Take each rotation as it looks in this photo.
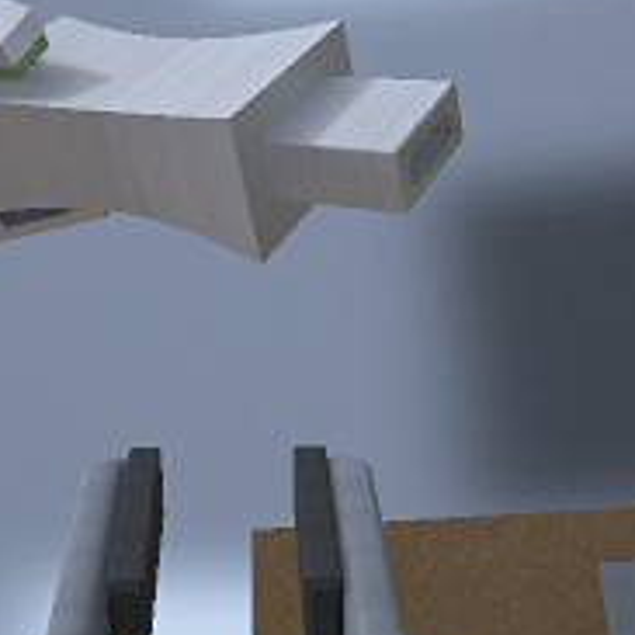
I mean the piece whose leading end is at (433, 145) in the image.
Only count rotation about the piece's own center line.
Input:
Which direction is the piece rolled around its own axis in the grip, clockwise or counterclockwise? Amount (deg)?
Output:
Clockwise, 17°

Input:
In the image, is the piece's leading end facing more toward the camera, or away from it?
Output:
Toward

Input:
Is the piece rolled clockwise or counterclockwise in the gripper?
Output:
Clockwise
